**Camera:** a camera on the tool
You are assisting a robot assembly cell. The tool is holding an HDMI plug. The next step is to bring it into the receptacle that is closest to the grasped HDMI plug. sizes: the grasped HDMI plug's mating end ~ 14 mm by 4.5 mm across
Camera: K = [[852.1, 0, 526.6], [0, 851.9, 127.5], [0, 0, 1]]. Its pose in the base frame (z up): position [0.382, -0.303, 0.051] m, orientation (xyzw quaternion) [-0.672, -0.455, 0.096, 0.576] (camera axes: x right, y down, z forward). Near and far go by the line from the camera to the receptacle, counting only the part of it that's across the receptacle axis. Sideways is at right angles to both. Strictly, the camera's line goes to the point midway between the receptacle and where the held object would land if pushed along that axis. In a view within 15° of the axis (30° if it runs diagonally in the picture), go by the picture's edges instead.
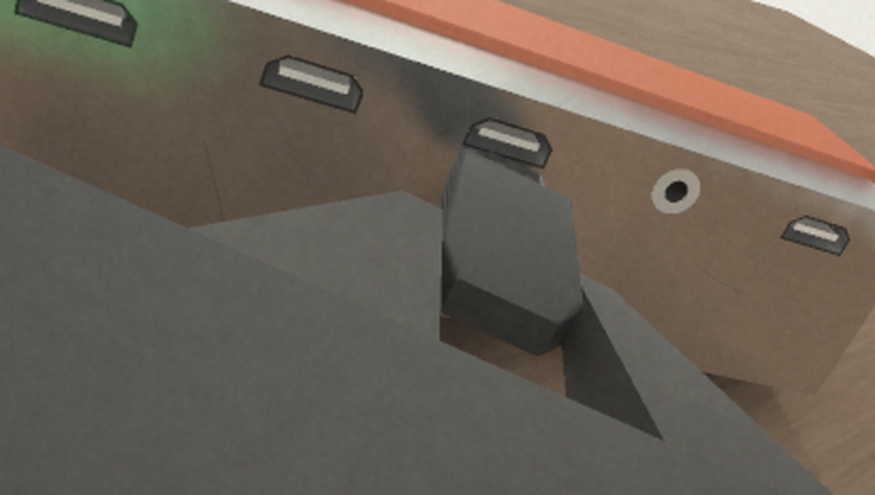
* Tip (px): [509, 173]
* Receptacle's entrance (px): [510, 141]
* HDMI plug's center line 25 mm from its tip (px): [505, 231]
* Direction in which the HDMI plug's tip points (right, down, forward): [0.00, -0.29, 0.96]
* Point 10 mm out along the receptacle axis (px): [522, 168]
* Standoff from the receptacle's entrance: 2.0 mm
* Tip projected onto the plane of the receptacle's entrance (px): [507, 168]
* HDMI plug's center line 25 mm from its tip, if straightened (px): [543, 253]
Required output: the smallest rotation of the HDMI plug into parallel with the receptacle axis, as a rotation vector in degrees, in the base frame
[1, 3, 15]
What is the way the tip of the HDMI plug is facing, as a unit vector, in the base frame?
[-0.77, 0.64, -0.06]
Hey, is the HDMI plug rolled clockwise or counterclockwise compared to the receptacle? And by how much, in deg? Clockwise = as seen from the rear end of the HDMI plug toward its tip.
4 degrees clockwise
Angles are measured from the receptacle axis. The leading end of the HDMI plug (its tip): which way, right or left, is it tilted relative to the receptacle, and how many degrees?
Right, 9°
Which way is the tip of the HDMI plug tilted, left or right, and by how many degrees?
Right, 9 degrees
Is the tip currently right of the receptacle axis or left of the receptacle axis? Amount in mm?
2.4 mm left
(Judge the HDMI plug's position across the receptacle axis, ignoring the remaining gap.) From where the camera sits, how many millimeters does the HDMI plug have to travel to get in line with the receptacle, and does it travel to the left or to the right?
2.4 mm, to the right
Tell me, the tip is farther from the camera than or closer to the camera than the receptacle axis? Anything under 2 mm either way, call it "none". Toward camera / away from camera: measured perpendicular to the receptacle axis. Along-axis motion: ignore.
Farther
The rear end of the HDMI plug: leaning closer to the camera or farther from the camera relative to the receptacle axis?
Closer
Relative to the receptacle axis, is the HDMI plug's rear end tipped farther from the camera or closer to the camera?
Closer
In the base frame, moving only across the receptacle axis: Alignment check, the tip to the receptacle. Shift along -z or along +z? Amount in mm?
5.0 mm +z
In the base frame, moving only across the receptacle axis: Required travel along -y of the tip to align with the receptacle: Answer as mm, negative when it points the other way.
1.3
